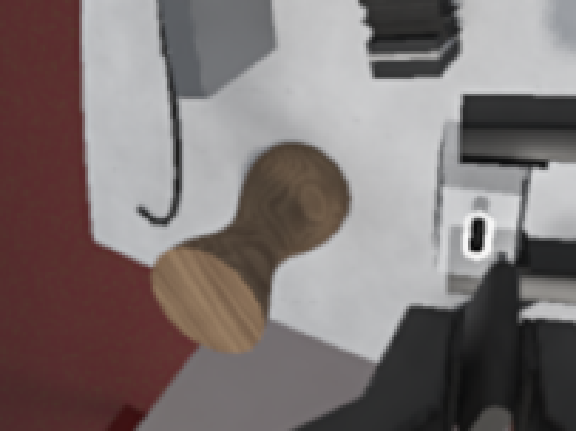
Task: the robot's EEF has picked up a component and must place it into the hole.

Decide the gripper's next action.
Tilt the component's back end 9.1 degrees away from the viewer, pivoting on its tip. Turn it 20.5 degrees anticlockwise, as seen from its back end. Shift the component 3.5 mm to the left and 3.0 mm away from the viewer. Then push it straight in.

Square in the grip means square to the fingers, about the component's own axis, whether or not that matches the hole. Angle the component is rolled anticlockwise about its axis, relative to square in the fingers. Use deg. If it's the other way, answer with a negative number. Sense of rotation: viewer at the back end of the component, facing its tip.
-20.5
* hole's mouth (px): (477, 235)
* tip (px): (493, 269)
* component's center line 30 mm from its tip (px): (488, 378)
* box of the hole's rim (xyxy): [468, 216, 487, 254]
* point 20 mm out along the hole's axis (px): (470, 306)
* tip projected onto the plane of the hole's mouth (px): (496, 224)
